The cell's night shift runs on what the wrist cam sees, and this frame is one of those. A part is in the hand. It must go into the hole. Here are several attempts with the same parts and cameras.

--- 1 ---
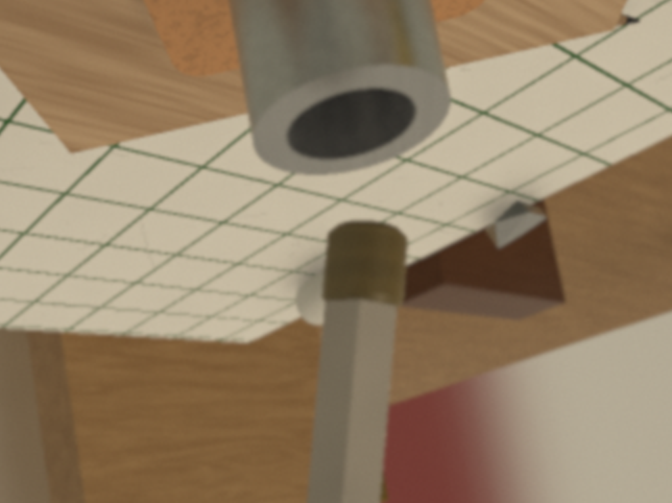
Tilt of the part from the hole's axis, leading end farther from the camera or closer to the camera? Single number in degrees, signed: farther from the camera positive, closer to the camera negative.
-4
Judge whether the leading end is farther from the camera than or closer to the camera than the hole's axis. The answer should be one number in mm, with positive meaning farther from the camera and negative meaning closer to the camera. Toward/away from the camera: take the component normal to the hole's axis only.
4.2

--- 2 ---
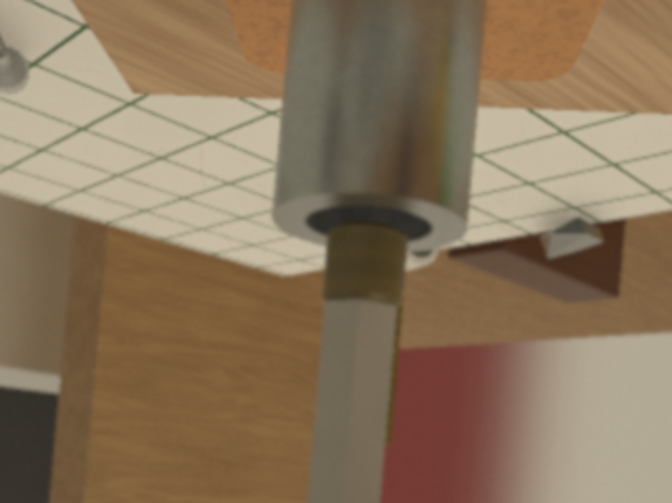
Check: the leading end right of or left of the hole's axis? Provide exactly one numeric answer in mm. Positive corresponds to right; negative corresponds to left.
0.0
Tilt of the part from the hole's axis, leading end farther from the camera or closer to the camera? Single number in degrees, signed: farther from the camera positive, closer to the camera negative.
0
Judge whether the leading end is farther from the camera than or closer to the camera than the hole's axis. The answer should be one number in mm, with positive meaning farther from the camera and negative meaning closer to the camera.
0.0

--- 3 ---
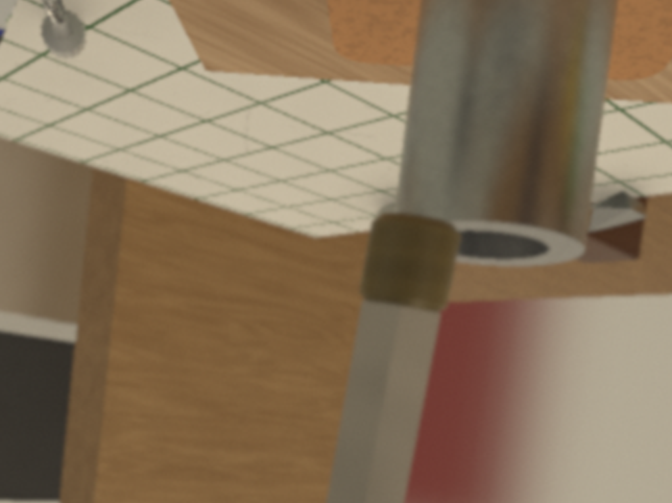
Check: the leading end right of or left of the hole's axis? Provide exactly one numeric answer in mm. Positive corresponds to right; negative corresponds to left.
-8.8
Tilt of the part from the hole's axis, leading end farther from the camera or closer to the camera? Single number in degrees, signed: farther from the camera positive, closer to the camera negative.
-6
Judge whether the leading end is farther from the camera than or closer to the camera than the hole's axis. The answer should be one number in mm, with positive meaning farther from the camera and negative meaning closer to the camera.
-16.3

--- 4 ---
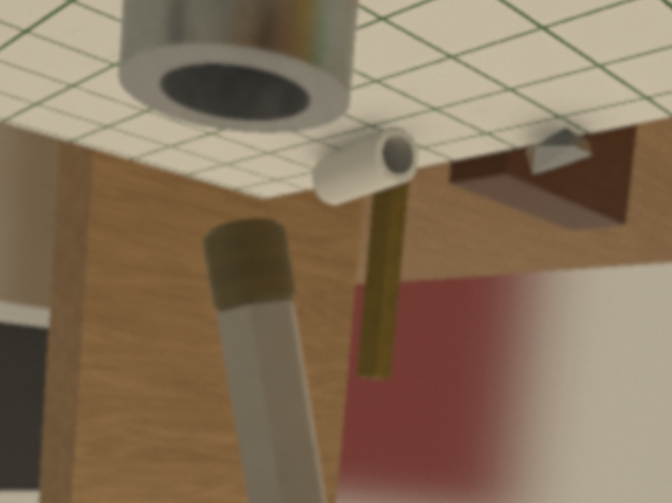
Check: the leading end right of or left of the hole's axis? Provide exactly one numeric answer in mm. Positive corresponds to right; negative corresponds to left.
2.0
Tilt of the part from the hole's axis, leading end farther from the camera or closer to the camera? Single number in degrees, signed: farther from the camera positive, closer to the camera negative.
1
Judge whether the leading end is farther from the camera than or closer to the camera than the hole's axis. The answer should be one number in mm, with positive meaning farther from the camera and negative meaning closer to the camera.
10.5

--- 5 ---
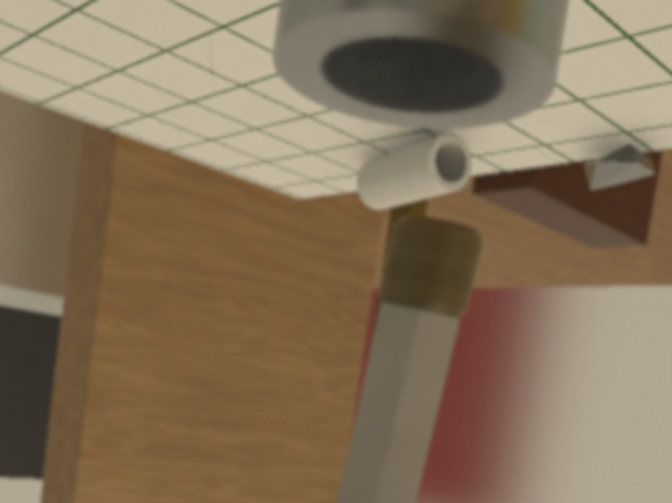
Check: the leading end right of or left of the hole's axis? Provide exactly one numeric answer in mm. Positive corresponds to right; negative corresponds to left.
5.2
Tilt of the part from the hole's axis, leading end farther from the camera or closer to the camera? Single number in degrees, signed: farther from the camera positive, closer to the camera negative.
-6
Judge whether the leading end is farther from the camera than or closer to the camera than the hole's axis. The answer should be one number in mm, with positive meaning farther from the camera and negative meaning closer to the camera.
20.7

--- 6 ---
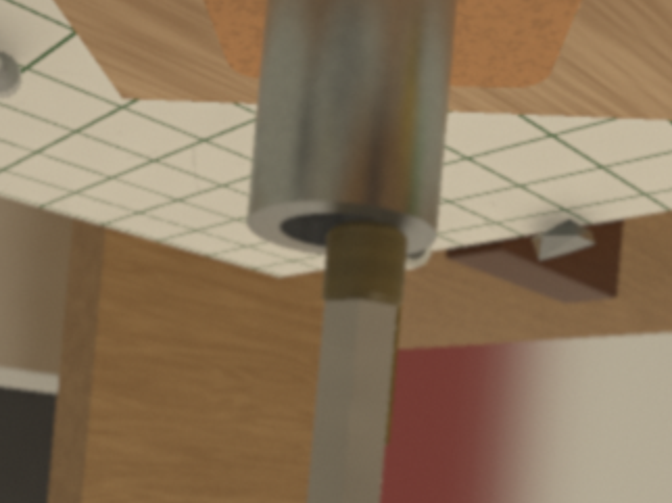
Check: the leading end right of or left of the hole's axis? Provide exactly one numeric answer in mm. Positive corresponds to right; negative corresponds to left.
3.6
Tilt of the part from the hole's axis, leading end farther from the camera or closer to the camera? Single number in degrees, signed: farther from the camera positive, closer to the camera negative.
0
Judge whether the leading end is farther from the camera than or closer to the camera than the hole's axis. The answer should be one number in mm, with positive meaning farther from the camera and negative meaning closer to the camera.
-2.6

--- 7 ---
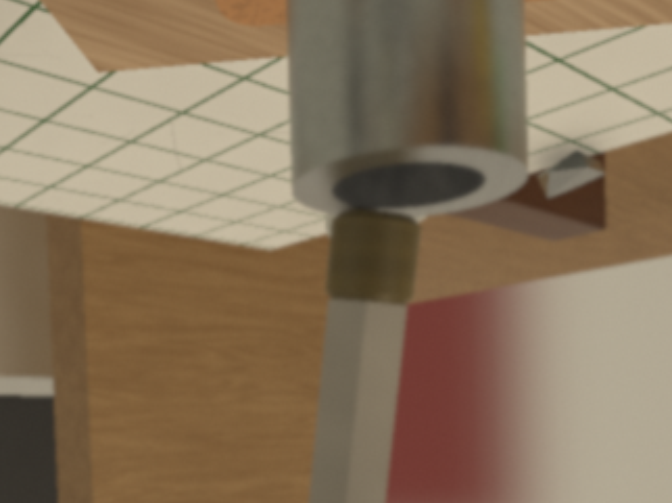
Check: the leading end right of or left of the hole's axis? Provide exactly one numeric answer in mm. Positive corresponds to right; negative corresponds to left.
-3.5
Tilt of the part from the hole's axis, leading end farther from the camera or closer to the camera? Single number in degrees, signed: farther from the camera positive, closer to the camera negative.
-6
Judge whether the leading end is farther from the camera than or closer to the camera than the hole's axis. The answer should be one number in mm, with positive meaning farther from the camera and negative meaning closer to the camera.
6.3
